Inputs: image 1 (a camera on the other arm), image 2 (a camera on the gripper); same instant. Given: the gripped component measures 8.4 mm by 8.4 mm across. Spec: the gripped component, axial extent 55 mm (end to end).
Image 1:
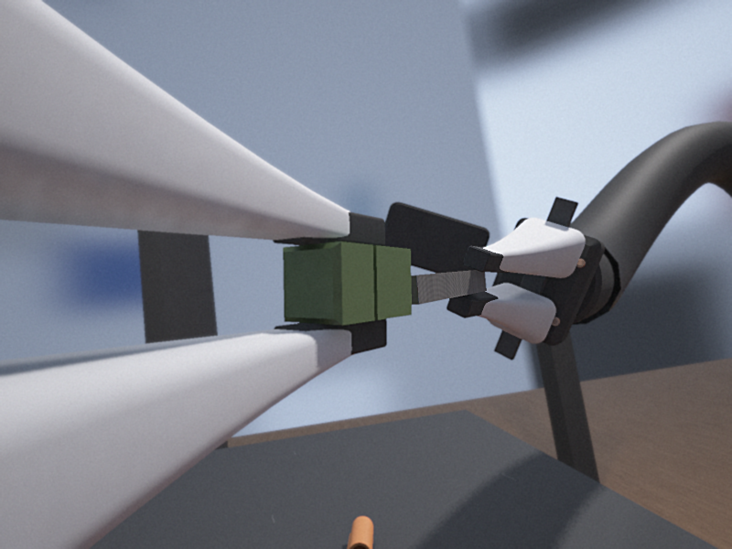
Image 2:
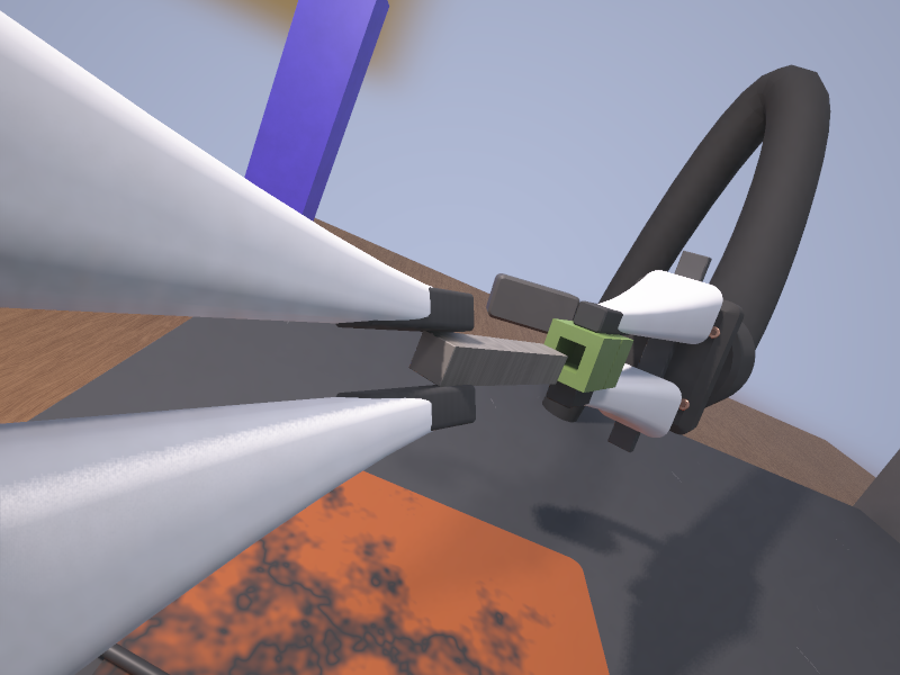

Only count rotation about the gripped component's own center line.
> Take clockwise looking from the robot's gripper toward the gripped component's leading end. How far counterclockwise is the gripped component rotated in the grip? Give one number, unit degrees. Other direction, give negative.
-26

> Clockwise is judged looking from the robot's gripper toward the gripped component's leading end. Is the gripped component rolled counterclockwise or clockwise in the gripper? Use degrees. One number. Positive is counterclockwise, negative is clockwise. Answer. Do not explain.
-26

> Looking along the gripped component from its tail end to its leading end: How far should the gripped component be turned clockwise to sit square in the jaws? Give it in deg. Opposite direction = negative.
-26
